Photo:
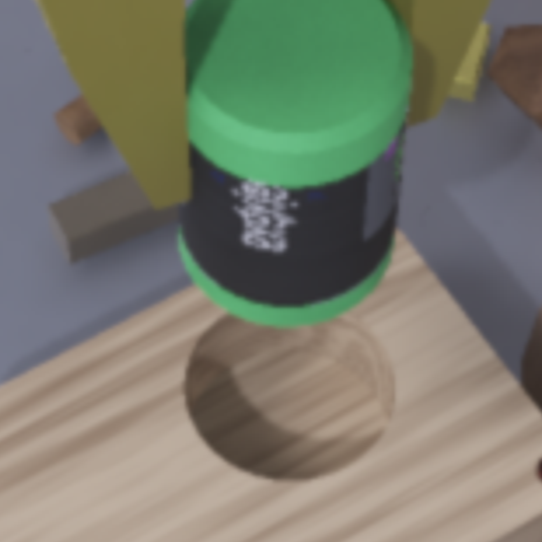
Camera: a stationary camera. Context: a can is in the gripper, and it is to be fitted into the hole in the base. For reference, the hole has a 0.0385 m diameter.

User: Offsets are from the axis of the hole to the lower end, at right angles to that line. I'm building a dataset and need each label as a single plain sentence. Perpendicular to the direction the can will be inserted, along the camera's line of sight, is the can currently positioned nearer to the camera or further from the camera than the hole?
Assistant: It is positioned further from the camera.
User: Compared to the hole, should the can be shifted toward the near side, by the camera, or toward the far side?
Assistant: Toward the near side, 3 mm.
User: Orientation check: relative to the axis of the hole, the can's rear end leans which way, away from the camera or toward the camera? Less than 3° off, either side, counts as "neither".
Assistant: neither
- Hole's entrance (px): [289, 385]
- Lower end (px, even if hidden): [286, 239]
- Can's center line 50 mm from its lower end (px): [292, 60]
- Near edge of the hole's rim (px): [286, 481]
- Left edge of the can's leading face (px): [191, 236]
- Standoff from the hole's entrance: 45 mm
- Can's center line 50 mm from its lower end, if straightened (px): [292, 60]
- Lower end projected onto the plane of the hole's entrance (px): [282, 371]
